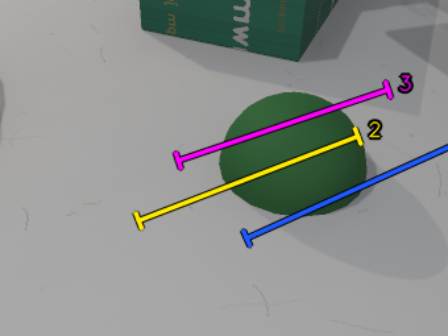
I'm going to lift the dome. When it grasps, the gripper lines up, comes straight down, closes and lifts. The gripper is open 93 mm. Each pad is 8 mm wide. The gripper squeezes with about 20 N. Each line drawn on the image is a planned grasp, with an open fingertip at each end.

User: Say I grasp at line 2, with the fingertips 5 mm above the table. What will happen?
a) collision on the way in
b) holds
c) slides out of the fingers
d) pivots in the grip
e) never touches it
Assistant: b
